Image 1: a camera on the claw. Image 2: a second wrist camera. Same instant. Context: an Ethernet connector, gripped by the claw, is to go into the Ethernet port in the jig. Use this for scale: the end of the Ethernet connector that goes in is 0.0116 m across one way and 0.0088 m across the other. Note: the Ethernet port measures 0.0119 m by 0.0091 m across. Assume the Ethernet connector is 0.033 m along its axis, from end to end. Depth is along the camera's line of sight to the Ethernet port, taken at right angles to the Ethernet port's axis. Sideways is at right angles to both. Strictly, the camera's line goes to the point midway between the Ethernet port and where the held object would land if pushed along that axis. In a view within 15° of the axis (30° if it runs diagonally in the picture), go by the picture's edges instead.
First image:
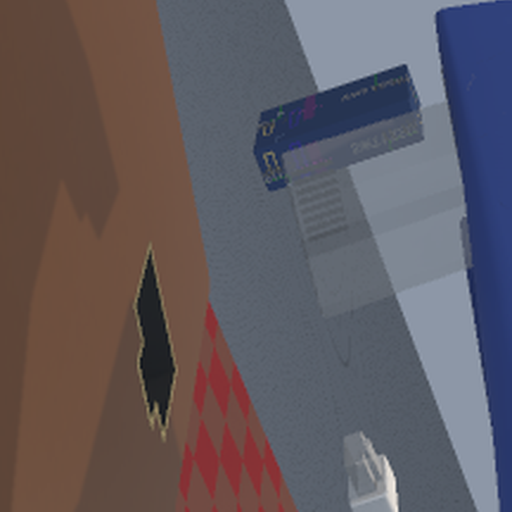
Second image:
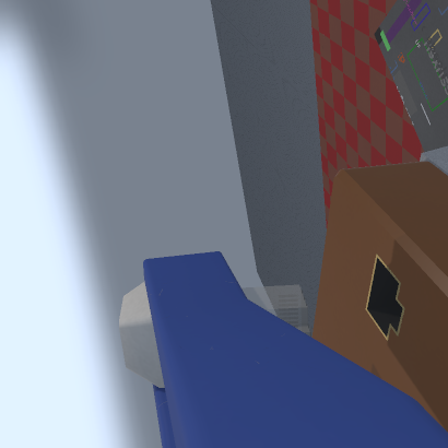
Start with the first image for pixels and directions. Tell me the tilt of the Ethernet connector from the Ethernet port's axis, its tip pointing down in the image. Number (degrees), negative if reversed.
10
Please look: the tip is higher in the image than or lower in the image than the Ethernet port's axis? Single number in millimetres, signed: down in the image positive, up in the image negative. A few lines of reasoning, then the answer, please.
Tip at (300, 236), Ethernet port at (156, 339)
Gap along the axis ≈ 12.4 mm
Pushed straight in, it lands at (147, 260)
Its miss has a component of 80.3 px up in the image
Scale that way ≈ 13.54 px/mm
Offset = 80.3 / 13.54 = 5.9 mm
Answer: -5.9
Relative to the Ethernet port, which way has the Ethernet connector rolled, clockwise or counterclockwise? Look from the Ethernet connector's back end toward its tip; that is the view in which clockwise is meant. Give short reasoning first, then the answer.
Across its tip, its midline runs from (285, 179) to (314, 290)
Matched to the Ethernet port, that would run from (284, 174) to (316, 295)
So it's rolled about 6° counterclockwise
Answer: counterclockwise
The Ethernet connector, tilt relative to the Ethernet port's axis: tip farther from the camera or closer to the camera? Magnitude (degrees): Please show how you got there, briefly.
If it were straight, the Ethernet connector would be seen about 84° from end-on
It's seen about 89° from end-on
Its back end leans 89 - 84 = 5° farther from the camera, so its tip points closer to the camera
Answer: 5 degrees closer
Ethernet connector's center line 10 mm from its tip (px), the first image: (417, 196)
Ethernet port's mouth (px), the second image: (382, 297)
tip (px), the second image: (304, 322)
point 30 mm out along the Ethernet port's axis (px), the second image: (210, 317)
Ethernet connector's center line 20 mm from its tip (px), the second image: (192, 327)
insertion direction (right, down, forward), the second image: [0.99, -0.09, 0.07]
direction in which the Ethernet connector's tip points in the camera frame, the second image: [0.99, -0.08, -0.12]
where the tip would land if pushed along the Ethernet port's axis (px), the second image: (371, 314)
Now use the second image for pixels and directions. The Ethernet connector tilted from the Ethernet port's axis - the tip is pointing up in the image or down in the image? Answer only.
down
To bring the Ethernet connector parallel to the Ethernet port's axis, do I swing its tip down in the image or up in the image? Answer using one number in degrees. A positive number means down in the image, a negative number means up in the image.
-4
